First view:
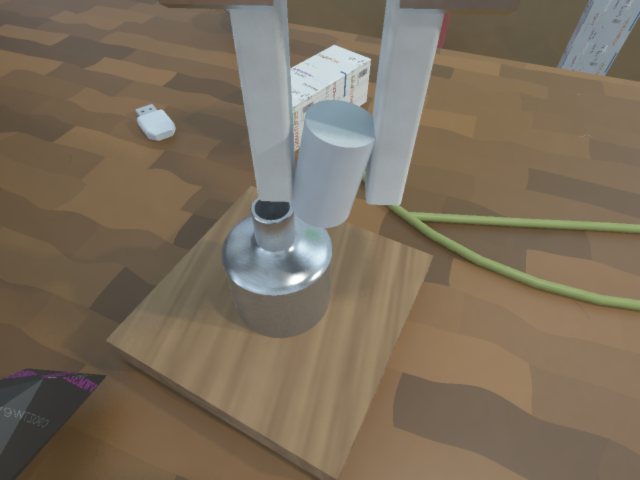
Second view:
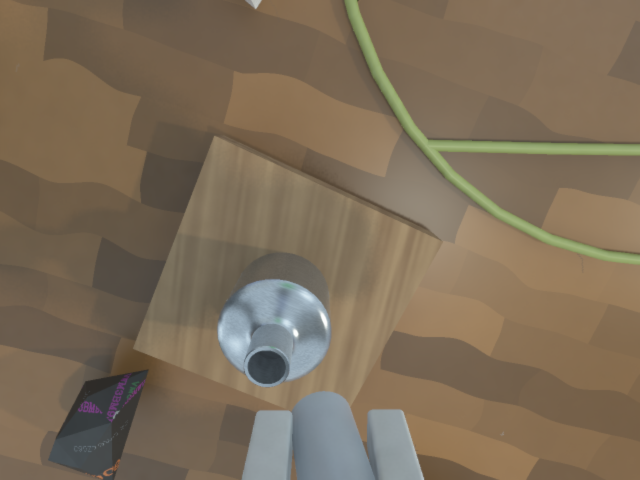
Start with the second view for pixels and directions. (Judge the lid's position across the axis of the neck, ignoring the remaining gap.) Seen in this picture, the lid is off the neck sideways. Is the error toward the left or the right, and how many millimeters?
Toward the right, 16 mm

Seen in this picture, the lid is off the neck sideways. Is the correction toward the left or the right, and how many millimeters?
Toward the left, 16 mm

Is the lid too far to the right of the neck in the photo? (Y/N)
Y

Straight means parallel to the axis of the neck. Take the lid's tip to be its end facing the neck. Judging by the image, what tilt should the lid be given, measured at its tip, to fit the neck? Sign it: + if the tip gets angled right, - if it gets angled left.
10°

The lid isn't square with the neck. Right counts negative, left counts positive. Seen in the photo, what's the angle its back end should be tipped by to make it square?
10°

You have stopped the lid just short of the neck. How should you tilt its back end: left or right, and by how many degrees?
Left, 10°

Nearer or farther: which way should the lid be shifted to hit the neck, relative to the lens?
Nearer
